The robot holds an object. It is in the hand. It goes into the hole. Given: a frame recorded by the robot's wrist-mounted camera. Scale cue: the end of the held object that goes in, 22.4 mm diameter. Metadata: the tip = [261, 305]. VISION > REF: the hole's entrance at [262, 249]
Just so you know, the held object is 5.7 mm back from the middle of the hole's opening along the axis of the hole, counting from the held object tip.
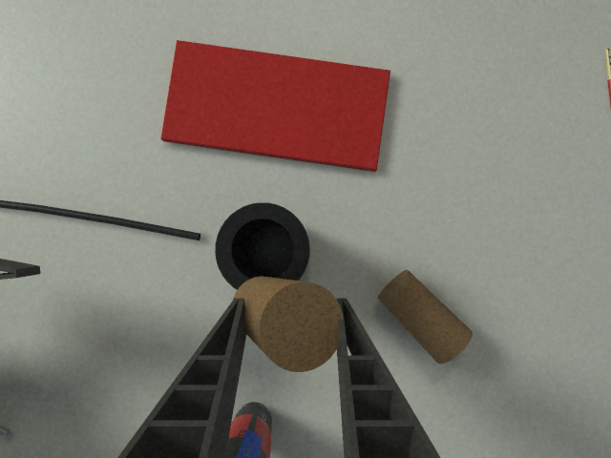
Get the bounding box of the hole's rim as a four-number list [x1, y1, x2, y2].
[231, 218, 293, 280]

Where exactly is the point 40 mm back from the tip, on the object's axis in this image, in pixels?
[298, 324]

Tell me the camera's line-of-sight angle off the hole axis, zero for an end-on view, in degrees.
6.3°

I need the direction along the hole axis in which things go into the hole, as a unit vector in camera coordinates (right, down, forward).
[0.00, 0.04, 1.00]

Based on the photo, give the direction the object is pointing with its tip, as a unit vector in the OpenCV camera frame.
[-0.36, 0.03, 0.93]

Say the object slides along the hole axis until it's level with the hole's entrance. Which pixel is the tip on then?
[262, 303]

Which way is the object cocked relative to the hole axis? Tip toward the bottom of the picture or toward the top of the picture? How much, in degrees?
Up, 0.8°

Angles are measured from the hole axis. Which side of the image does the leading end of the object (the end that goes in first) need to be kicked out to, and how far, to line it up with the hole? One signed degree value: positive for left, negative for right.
-21.1°

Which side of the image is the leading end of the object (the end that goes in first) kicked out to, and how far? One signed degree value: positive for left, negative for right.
21.1°

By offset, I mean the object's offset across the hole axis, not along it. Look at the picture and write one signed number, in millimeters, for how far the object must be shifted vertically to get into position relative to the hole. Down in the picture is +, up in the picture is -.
-20.1 mm

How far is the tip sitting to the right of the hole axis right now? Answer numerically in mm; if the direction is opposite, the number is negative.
0.3
